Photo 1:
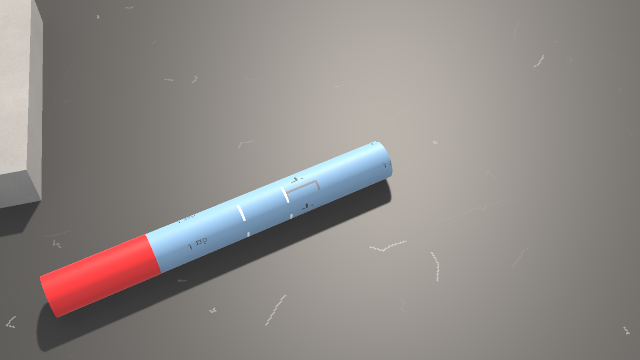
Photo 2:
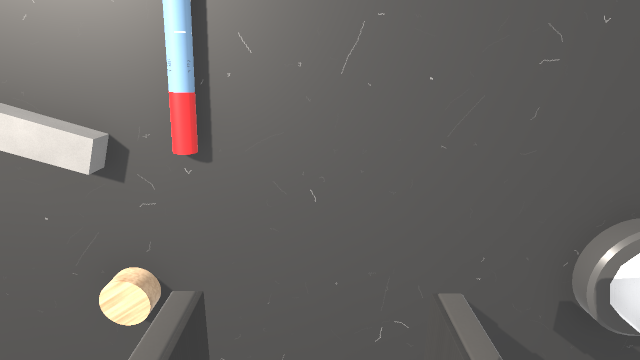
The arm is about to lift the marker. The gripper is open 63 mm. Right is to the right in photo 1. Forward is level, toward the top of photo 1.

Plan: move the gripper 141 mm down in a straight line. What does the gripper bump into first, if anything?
Nothing
